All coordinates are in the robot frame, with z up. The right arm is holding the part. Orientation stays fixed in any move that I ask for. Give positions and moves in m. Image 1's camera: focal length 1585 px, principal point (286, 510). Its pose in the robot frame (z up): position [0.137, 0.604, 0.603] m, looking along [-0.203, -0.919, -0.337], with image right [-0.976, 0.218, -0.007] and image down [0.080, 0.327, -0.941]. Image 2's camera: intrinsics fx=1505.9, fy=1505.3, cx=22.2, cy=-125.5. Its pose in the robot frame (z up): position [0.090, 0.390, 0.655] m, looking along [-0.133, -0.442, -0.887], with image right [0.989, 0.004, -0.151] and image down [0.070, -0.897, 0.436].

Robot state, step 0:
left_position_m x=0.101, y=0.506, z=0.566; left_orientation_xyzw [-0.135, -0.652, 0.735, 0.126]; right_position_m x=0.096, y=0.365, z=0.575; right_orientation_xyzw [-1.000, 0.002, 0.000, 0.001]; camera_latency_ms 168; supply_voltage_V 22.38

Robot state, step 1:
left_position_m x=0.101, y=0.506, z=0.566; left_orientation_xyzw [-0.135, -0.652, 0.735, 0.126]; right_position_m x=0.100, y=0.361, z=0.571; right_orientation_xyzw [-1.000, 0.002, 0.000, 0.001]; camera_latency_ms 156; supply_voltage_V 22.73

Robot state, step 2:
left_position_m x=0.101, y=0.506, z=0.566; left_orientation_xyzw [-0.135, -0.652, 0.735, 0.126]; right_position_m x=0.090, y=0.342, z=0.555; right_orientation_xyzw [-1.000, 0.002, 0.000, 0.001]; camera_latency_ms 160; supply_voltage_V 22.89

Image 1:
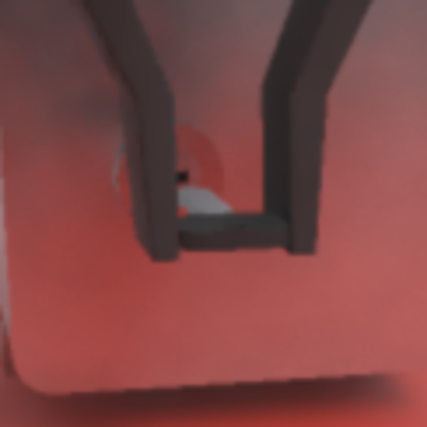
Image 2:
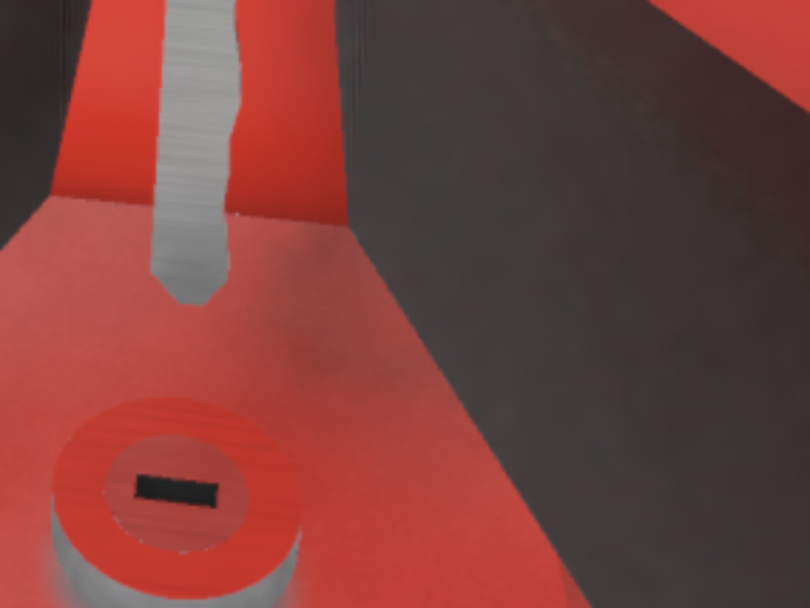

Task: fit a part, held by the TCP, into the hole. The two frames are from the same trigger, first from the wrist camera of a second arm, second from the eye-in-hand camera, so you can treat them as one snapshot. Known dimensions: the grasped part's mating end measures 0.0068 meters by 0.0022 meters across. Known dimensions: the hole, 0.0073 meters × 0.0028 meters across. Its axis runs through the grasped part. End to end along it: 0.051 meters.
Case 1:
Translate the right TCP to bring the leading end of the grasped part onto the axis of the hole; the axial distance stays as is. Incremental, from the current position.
x=0.000, y=0.000, z=0.000
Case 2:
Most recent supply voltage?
22.89 V
